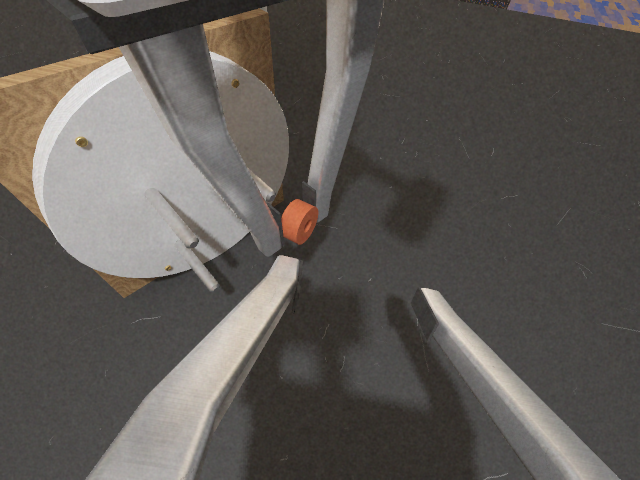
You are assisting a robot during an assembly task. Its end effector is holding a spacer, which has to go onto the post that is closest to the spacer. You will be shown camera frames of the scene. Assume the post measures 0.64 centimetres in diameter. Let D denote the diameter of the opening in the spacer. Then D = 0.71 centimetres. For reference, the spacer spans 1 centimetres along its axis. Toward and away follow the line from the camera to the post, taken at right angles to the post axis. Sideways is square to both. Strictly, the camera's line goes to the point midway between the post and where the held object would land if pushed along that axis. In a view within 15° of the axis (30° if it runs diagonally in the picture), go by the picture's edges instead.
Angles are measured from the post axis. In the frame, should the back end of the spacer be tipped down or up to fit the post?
down
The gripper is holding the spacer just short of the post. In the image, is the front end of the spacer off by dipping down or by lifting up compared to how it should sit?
down
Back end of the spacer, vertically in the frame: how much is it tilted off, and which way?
15°, up
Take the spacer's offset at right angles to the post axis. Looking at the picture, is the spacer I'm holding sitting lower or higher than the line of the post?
lower
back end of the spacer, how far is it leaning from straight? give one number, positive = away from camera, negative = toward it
+6°
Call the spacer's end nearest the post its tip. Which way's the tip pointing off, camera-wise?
Toward the camera.
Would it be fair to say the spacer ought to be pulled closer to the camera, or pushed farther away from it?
pulled
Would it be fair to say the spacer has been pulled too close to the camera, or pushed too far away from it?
pushed
